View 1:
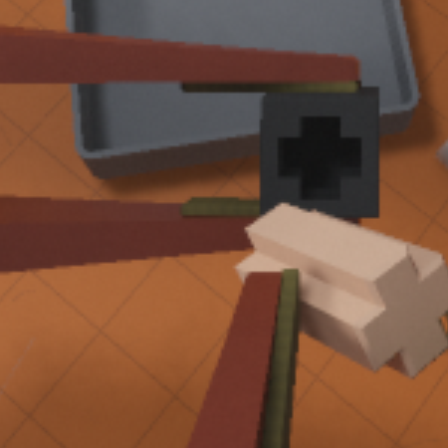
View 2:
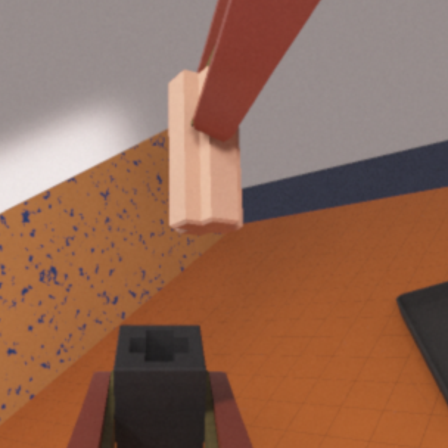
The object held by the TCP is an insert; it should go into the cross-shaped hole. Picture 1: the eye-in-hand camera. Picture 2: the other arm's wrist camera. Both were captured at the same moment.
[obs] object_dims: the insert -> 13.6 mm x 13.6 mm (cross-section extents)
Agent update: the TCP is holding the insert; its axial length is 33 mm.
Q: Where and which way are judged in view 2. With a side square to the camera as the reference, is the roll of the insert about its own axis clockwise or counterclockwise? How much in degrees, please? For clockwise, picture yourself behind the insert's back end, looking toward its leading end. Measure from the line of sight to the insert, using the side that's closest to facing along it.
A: 33 degrees counterclockwise
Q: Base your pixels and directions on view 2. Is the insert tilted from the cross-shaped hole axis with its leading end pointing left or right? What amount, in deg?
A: 1 degree right
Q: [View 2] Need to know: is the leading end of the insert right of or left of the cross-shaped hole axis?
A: right
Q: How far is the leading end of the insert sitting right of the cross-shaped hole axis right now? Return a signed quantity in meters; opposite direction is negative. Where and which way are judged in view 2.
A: 0.010
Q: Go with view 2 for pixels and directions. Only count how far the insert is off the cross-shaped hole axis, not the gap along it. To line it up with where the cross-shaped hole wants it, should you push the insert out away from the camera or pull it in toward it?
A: Push out
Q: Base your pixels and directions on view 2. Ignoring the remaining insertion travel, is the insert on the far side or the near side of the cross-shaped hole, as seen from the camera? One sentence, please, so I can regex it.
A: It is on the near side.
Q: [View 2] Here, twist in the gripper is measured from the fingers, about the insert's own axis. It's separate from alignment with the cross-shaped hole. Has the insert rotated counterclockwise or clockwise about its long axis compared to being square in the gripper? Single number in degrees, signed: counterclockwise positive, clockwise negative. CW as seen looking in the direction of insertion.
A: 28
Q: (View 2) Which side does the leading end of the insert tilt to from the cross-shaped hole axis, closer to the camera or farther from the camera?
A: closer
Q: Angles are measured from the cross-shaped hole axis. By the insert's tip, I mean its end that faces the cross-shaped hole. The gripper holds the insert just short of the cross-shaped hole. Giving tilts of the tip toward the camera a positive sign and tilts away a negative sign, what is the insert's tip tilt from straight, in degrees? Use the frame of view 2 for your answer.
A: +31°
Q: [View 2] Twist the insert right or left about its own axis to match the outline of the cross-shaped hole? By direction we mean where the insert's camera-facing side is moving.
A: left
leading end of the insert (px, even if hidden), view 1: (282, 256)
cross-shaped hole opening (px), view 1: (320, 157)
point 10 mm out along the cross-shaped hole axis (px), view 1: (316, 167)
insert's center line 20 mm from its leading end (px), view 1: (355, 288)
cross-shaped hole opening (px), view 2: (159, 344)
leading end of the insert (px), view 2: (206, 228)
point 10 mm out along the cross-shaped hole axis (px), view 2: (159, 305)
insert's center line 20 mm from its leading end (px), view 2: (204, 136)
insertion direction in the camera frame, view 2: [0.00, 0.95, 0.32]
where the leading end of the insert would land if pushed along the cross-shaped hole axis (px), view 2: (202, 353)
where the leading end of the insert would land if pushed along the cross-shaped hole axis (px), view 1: (297, 216)
